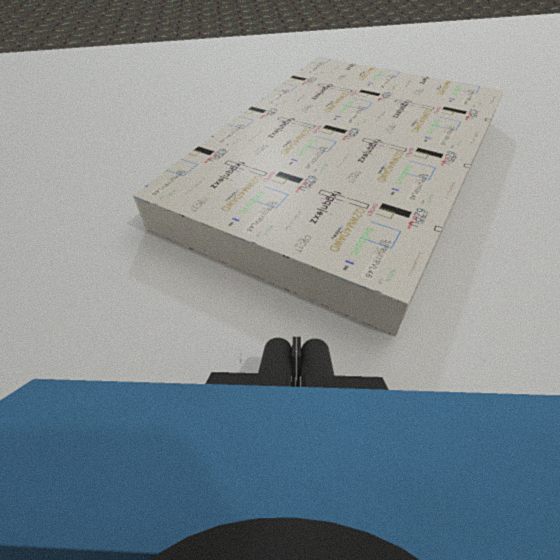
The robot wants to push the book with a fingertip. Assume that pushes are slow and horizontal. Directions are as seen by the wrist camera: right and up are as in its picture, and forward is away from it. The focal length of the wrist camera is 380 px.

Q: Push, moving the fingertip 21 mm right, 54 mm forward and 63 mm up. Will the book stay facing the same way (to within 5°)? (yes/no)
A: yes
